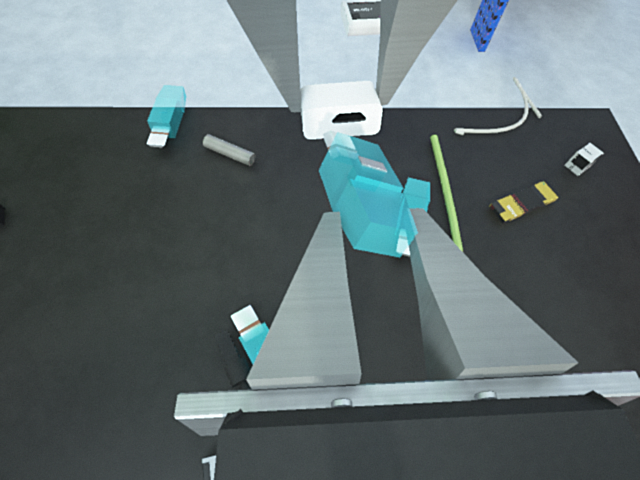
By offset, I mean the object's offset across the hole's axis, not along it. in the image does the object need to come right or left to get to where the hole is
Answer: right
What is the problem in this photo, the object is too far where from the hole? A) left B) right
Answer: A
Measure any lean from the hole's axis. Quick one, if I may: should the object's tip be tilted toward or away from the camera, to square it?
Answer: Toward
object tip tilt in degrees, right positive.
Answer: -6.7
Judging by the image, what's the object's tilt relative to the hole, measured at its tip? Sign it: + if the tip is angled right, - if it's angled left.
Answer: -6.7°
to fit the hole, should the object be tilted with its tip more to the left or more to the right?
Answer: right
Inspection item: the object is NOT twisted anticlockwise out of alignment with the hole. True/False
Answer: True
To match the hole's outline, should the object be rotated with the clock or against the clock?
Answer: against
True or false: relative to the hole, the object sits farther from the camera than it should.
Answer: False
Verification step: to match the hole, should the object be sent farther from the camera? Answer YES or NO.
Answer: YES
